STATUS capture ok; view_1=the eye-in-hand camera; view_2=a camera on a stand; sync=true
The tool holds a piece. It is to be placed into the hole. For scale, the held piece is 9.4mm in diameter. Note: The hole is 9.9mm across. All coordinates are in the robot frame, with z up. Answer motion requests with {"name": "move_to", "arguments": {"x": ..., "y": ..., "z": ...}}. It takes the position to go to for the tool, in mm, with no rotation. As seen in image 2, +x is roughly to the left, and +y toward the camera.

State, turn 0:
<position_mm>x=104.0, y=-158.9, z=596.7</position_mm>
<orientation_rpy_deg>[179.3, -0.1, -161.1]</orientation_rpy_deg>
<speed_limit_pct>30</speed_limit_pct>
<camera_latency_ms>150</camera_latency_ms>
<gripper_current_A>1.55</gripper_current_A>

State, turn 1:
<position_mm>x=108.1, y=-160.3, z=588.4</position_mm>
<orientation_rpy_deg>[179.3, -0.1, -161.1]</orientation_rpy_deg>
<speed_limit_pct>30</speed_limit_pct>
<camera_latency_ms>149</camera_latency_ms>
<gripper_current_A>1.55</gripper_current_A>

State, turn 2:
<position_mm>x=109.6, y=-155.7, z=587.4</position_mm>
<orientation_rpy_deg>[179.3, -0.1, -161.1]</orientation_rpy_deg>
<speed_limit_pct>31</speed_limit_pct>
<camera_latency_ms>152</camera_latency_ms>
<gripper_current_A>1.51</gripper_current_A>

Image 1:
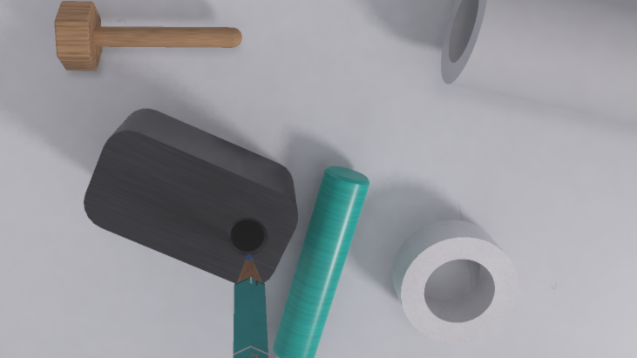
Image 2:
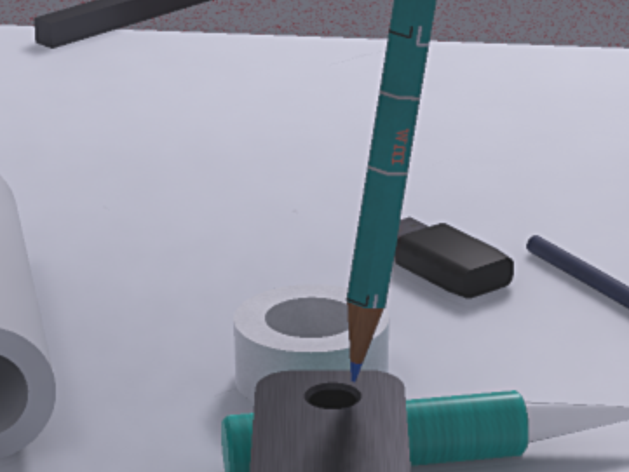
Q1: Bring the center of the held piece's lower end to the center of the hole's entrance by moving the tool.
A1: {"name": "move_to", "arguments": {"x": 114.1, "y": -153.6, "z": 585.3}}
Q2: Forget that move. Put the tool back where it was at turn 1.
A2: {"name": "move_to", "arguments": {"x": 108.1, "y": -160.3, "z": 588.4}}
